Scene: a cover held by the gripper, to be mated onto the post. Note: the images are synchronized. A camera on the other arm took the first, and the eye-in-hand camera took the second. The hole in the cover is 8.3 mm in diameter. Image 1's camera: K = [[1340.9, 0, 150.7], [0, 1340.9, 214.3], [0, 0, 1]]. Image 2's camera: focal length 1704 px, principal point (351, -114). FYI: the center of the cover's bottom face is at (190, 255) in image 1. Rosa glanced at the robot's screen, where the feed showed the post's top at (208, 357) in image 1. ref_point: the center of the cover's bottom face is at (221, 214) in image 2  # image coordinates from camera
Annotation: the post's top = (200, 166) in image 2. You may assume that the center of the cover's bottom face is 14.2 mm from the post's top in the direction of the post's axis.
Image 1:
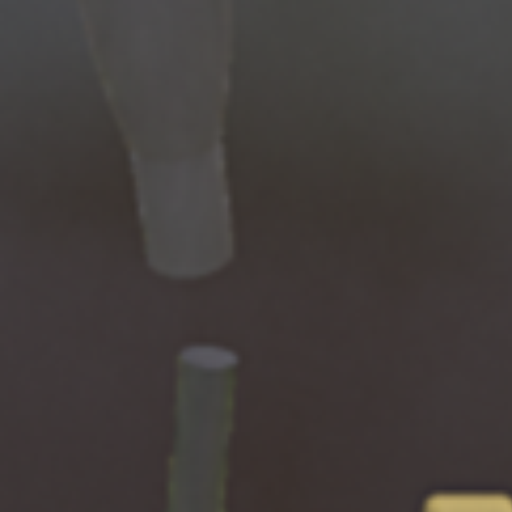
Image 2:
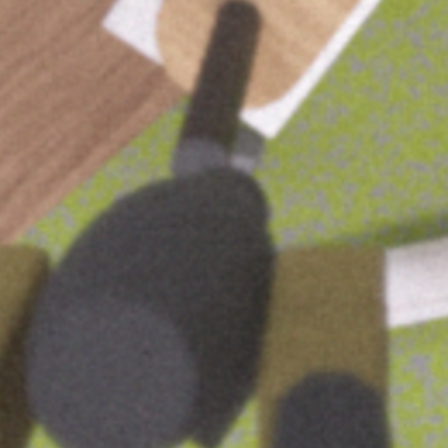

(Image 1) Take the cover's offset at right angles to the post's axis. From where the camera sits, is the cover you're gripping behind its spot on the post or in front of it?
Behind

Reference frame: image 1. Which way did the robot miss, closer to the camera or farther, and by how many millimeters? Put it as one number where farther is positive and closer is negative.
+2.0 mm

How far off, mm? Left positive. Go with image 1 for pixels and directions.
3.7 mm

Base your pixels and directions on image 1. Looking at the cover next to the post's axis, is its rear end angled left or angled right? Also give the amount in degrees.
Left, 11 deg

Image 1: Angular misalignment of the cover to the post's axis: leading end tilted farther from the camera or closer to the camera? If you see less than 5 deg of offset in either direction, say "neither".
Farther

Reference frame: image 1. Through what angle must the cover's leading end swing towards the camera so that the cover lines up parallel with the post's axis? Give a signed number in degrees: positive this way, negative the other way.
15
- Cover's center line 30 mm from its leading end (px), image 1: (163, 59)
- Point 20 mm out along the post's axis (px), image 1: (220, 221)
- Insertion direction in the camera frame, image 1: [-0.07, 0.96, 0.27]
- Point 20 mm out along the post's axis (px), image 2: (180, 239)
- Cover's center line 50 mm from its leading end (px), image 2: (167, 296)
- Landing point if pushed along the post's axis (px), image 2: (232, 164)
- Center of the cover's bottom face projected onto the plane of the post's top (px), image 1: (183, 349)
